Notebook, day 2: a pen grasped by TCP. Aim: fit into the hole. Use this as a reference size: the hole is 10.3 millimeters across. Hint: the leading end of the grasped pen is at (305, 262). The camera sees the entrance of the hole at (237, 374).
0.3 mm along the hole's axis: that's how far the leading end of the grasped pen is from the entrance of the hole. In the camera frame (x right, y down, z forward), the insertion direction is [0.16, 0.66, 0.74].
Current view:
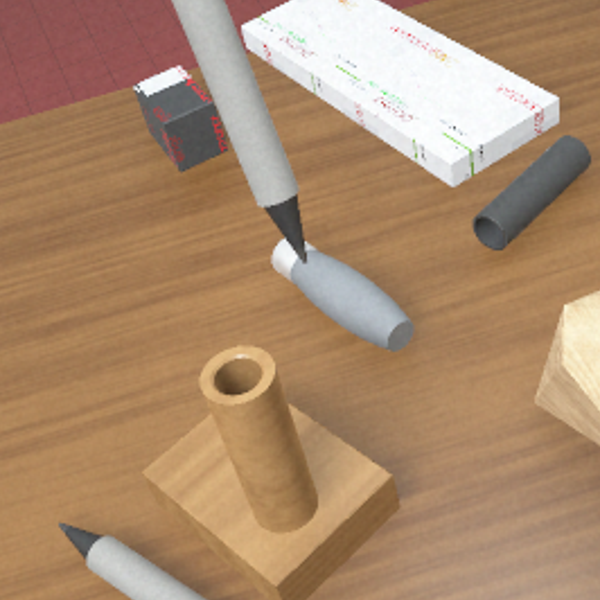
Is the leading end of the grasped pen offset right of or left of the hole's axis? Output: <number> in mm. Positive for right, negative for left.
+21.3

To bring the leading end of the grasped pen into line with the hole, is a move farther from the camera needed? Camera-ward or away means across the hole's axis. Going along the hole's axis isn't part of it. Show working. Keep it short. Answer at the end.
Leading end at (305, 262), hole at (237, 374)
Gap along the axis ≈ 0.3 mm
Pushed straight in, it lands at (305, 263)
Its miss has a component of 85.5 px farther from the camera
Scale that way ≈ 3.17 px/mm
Offset = 85.5 / 3.17 = 27.0 mm
Final answer: No

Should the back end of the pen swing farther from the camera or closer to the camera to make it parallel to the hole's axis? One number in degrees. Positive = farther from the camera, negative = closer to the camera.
-21
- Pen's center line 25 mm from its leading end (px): (264, 161)
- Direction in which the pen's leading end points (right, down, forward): [0.34, 0.82, 0.45]
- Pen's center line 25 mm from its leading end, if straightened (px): (282, 174)
